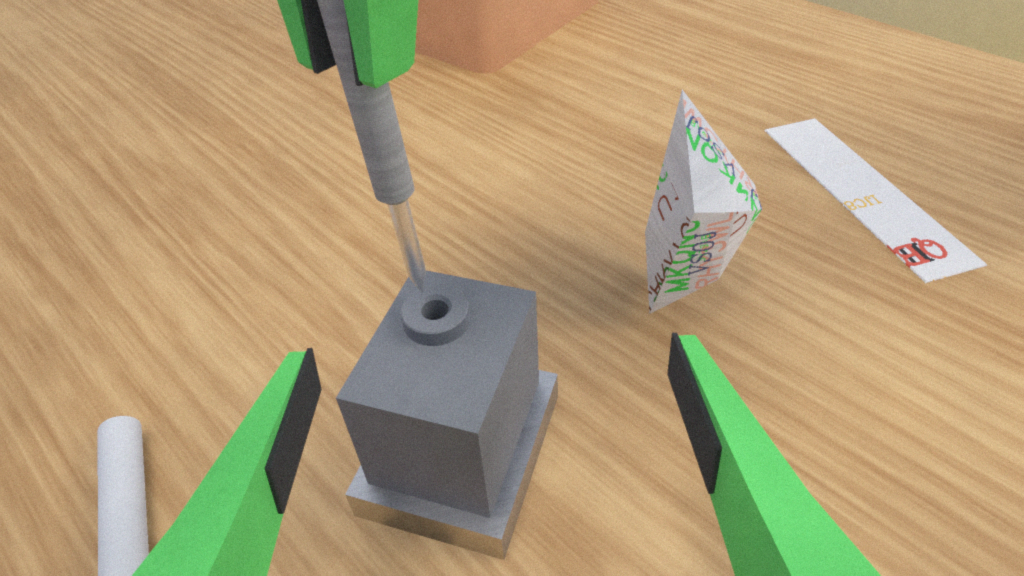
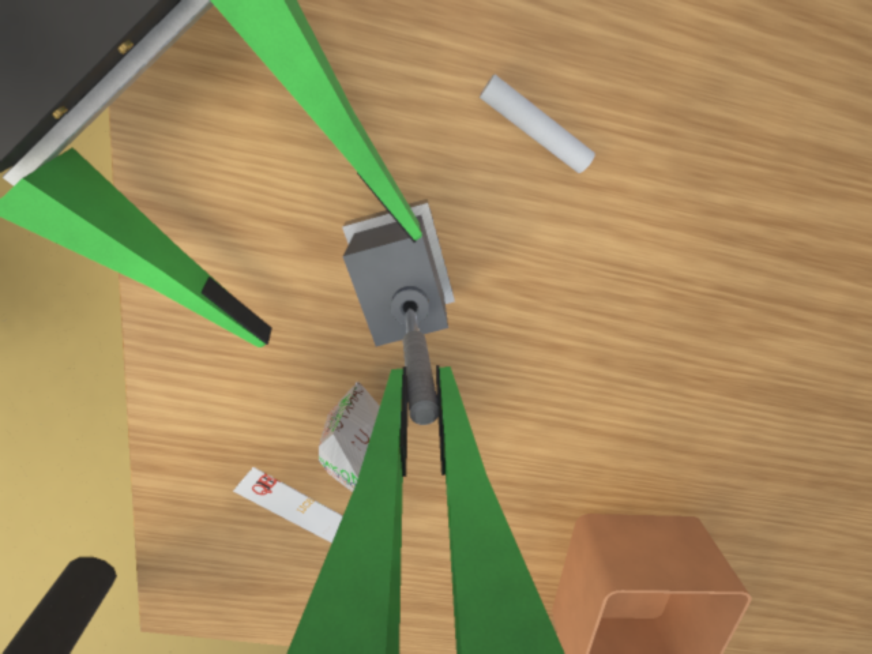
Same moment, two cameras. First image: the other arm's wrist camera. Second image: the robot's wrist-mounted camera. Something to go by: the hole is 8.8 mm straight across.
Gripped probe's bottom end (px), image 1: (421, 291)
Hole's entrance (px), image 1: (434, 307)
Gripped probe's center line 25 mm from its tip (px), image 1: (404, 227)
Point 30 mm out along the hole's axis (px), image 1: (421, 235)
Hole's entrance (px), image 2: (410, 308)
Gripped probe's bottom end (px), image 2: (409, 309)
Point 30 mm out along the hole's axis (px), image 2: (409, 332)
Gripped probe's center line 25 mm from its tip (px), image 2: (412, 329)
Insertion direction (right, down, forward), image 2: [-0.03, -0.43, 0.90]
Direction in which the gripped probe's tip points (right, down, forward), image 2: [-0.11, -0.42, 0.90]
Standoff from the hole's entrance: 10 mm
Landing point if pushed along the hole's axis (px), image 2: (410, 301)
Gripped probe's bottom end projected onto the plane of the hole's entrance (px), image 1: (426, 314)
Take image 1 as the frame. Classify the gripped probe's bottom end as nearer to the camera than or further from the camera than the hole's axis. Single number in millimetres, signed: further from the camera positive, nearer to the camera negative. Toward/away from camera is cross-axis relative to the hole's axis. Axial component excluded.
-3
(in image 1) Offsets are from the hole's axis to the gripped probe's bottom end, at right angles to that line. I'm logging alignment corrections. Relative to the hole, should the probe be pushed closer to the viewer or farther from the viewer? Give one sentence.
It should be pushed farther from the viewer.
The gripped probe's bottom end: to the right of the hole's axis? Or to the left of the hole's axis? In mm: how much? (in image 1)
3 mm left
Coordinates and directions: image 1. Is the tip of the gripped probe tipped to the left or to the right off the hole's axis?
Right
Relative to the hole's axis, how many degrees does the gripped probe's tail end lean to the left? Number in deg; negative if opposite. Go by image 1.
+3
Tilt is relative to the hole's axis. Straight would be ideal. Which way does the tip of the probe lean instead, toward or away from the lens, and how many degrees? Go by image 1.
Toward the lens, 3°
